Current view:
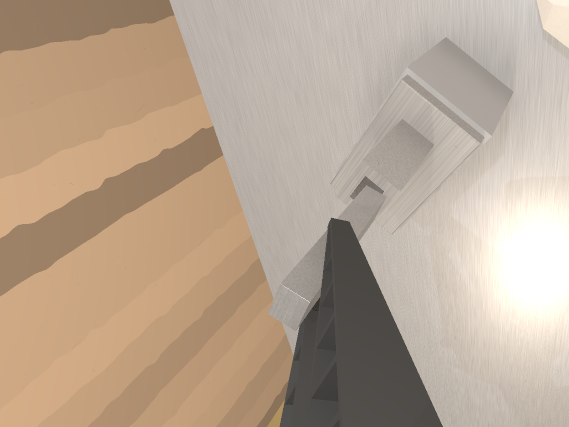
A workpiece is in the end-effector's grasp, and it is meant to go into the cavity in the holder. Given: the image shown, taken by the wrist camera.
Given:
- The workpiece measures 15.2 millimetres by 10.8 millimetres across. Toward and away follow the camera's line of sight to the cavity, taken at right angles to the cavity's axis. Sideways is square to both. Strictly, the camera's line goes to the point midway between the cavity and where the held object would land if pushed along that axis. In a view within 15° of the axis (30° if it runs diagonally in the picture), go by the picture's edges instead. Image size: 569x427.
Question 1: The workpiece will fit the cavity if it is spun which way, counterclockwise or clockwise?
clockwise
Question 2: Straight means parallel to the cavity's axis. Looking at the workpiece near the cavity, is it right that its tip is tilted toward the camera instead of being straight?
No
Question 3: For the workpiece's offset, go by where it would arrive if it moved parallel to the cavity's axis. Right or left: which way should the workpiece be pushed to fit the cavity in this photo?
It should be pushed to the left.
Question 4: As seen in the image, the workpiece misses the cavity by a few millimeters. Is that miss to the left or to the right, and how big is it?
To the right, 4.2 mm
